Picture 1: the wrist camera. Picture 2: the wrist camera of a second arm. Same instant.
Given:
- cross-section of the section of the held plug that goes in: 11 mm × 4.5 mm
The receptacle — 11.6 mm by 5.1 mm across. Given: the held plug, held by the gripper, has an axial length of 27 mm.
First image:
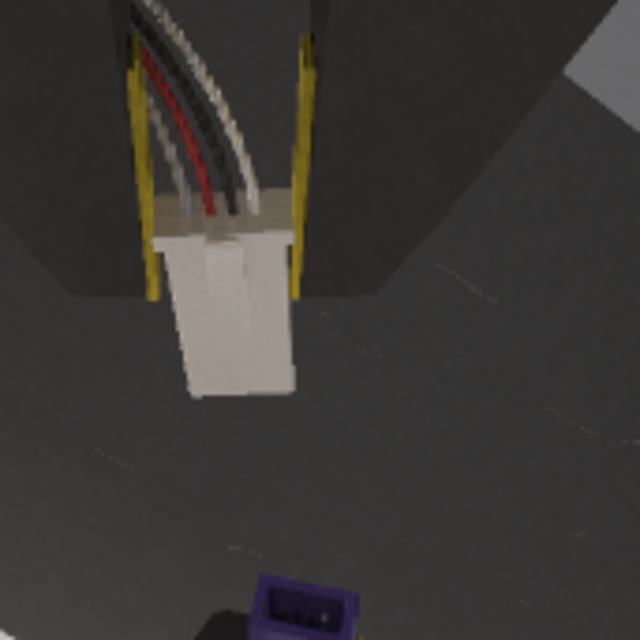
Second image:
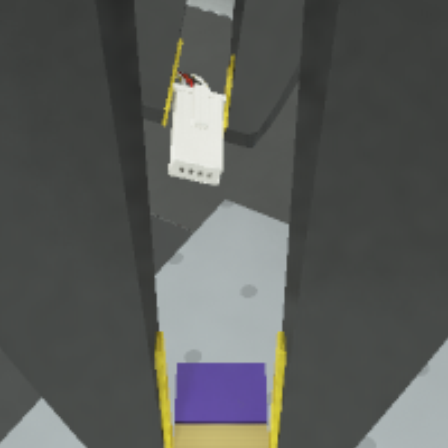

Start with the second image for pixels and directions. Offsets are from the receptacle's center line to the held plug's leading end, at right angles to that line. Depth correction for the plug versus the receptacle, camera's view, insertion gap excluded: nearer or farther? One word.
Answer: nearer

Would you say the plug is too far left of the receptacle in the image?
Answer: Yes

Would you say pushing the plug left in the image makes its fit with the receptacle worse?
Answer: Yes

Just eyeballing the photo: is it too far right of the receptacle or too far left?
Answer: It's too far left.
